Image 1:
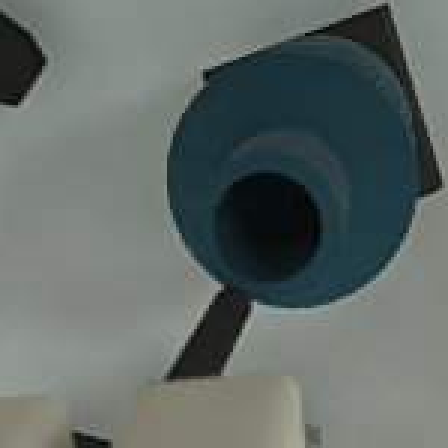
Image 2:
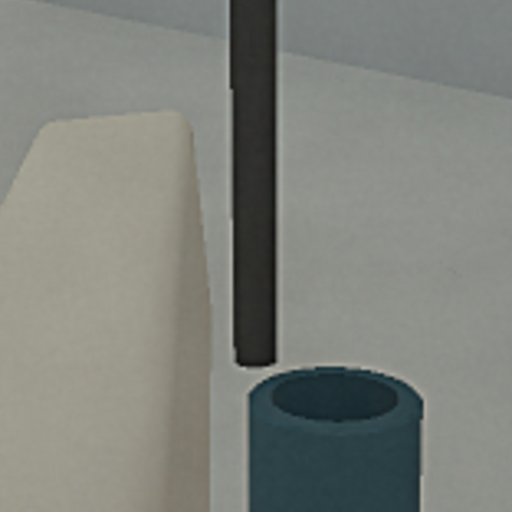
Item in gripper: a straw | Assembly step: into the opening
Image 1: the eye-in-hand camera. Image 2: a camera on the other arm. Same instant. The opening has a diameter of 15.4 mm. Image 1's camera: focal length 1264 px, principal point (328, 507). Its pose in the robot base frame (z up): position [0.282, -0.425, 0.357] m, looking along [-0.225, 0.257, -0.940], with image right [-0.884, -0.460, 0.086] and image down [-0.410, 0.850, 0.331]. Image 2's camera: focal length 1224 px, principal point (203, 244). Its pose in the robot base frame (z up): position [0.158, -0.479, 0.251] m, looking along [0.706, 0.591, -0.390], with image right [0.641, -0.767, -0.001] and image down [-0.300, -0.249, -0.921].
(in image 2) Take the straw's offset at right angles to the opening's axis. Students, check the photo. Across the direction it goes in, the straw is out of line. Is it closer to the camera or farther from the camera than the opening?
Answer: Farther
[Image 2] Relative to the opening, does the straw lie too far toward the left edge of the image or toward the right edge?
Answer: It lies too far toward the left edge.
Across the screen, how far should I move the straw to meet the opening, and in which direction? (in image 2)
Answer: 10 mm to the right
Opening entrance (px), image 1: (266, 228)
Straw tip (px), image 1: (232, 304)
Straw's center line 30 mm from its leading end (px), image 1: (202, 361)
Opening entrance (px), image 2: (334, 396)
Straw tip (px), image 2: (255, 360)
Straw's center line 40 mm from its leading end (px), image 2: (253, 34)
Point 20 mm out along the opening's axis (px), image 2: (336, 233)
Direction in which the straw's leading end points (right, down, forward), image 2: [0.02, 0.97, 0.25]
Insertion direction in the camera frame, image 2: [0.02, 0.97, 0.25]
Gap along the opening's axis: 2 mm
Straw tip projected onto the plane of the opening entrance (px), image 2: (256, 376)
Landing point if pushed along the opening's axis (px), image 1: (234, 301)
